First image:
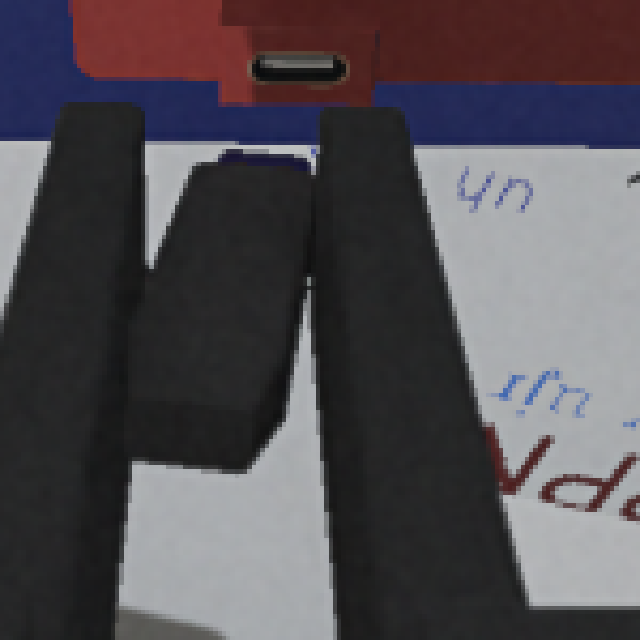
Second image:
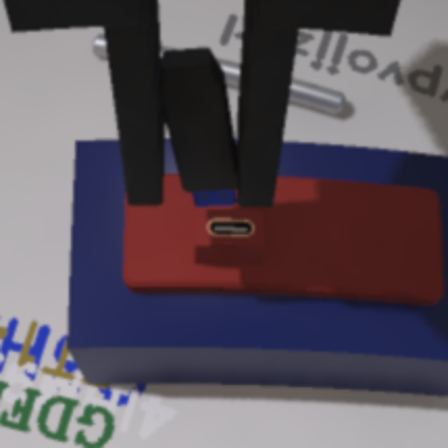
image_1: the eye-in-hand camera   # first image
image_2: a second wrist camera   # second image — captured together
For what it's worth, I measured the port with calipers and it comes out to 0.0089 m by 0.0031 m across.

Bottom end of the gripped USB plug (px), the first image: [265, 164]
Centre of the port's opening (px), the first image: [298, 68]
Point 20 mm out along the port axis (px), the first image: [307, 207]
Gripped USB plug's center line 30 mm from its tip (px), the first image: [211, 354]
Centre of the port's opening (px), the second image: [230, 227]
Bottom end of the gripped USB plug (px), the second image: [215, 202]
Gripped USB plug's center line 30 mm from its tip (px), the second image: [194, 94]
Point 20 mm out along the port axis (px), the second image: [234, 187]
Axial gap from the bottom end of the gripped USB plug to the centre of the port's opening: 14 mm
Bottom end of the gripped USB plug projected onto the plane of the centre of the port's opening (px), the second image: [214, 229]
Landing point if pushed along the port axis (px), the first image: [262, 72]

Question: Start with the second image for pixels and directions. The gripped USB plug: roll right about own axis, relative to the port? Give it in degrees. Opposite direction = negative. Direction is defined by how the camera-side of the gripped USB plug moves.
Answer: 0

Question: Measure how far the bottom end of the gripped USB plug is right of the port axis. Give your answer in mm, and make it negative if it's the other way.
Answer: -3

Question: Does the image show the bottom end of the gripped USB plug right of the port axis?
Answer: No

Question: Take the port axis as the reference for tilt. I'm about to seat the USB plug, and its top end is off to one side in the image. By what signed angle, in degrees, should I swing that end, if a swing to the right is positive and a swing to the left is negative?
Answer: 9°

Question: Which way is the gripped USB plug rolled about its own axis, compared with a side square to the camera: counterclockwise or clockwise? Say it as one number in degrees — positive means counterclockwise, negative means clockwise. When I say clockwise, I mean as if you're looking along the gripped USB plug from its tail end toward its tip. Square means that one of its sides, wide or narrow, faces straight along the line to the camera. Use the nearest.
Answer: -9

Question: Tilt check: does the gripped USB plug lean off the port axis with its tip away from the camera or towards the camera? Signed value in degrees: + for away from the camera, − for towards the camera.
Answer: -14

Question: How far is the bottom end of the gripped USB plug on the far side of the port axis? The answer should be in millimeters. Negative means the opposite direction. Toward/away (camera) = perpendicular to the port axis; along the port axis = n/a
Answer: -1

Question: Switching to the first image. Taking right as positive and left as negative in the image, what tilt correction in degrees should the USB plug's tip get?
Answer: -7°

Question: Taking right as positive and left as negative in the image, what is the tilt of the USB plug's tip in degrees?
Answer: 7°
